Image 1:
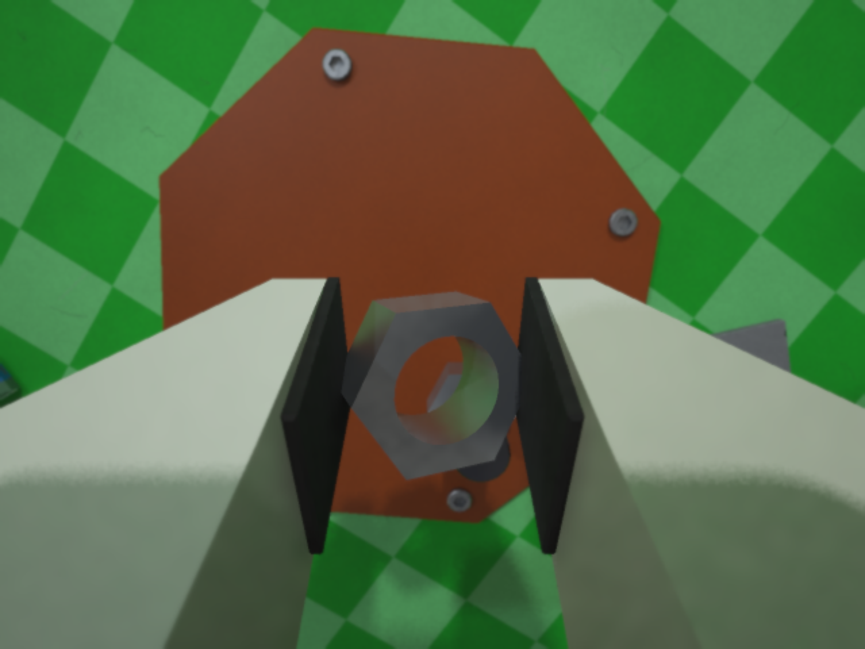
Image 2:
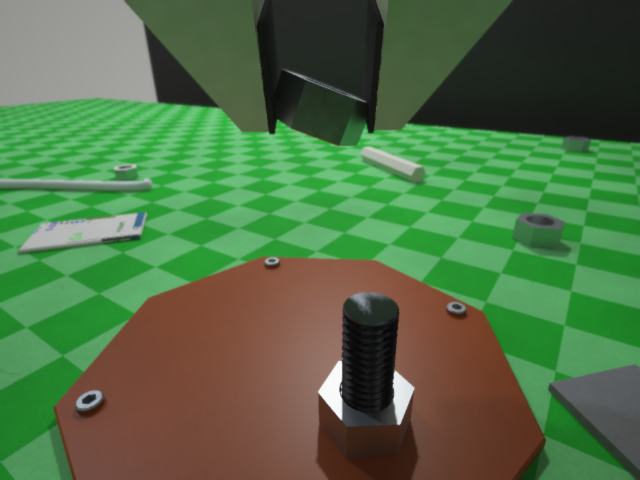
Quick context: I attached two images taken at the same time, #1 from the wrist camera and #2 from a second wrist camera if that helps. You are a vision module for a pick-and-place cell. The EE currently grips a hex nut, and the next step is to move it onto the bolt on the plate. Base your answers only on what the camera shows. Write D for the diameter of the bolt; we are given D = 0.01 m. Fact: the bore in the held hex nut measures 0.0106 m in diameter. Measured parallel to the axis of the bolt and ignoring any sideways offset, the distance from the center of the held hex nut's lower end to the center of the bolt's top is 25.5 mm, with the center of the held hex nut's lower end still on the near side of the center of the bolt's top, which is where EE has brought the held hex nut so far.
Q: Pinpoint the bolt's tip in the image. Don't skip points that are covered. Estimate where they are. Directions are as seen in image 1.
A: (481, 456)
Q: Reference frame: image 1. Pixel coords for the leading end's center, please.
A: (418, 368)
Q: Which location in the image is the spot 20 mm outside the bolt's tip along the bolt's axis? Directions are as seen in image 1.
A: (495, 528)
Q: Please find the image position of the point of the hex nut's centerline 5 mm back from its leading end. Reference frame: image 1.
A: (435, 381)
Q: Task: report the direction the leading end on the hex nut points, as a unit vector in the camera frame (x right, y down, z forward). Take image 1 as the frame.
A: [-0.35, -0.18, 0.92]
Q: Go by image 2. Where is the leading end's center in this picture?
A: (313, 130)
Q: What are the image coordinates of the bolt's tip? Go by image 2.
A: (370, 306)
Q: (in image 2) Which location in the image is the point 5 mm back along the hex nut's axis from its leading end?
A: (322, 105)
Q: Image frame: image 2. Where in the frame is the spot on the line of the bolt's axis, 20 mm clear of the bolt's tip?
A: (376, 194)
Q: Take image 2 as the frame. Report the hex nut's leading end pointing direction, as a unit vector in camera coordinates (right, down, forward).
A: [-0.34, 0.86, 0.37]
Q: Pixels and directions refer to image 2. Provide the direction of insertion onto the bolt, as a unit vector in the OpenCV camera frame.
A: [0.01, 0.91, 0.43]
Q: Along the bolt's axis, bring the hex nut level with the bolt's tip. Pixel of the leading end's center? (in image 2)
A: (315, 247)
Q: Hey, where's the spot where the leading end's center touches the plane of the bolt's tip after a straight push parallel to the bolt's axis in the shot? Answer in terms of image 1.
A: (422, 318)
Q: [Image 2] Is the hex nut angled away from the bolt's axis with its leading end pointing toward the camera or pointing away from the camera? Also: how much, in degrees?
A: Toward, 3°
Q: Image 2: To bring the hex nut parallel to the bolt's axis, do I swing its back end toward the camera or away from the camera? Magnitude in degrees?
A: Toward, 3°
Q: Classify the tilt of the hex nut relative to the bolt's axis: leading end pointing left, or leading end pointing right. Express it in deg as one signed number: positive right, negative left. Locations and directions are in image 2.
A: -21
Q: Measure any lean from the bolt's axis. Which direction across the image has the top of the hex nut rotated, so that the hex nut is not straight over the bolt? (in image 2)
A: Right
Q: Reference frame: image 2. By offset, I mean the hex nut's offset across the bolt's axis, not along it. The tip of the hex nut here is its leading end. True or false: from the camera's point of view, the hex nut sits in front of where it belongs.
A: False
